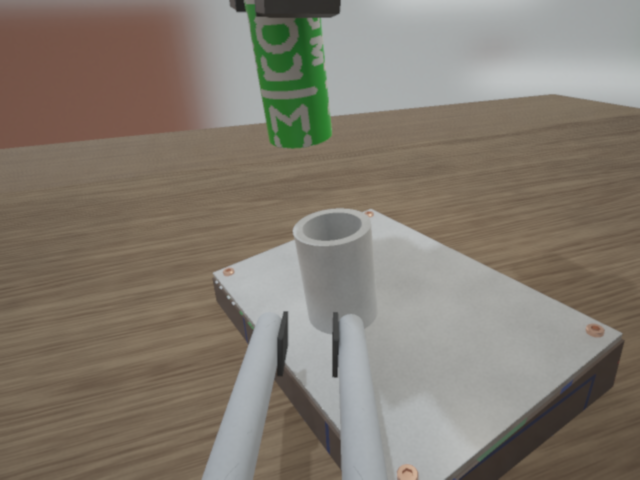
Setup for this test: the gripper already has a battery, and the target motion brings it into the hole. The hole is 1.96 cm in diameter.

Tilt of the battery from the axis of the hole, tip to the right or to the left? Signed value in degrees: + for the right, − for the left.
-1
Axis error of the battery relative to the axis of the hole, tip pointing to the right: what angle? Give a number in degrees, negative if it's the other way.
-1
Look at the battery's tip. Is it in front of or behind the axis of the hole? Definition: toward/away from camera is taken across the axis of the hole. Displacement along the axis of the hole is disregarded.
in front
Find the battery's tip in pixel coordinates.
(300,137)
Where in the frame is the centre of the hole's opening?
(332,225)
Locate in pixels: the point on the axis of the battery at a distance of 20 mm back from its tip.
(291,65)
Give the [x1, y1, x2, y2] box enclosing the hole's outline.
[302, 212, 361, 240]
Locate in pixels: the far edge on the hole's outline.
(329,213)
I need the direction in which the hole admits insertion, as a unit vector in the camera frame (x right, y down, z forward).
[0.11, 0.87, 0.48]
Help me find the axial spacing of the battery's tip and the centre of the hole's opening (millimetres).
30.6
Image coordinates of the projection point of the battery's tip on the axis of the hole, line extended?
(319,133)
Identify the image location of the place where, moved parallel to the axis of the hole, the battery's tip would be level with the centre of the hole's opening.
(315,230)
